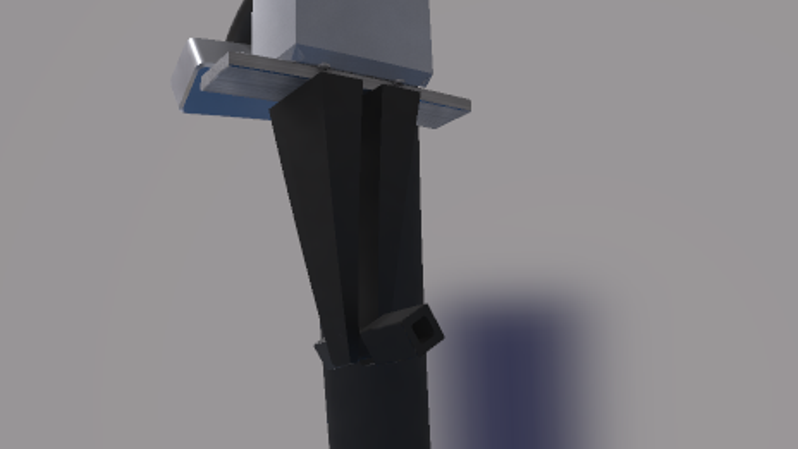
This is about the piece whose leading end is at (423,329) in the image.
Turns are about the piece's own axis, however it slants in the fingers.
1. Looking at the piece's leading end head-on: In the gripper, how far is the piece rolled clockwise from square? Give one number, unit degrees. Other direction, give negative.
-29
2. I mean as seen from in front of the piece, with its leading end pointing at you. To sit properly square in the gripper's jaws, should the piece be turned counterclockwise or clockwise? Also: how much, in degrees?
29° clockwise
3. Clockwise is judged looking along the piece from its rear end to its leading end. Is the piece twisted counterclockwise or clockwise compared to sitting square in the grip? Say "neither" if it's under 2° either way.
Clockwise
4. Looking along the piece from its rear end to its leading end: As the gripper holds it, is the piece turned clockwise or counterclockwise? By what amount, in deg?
29° clockwise
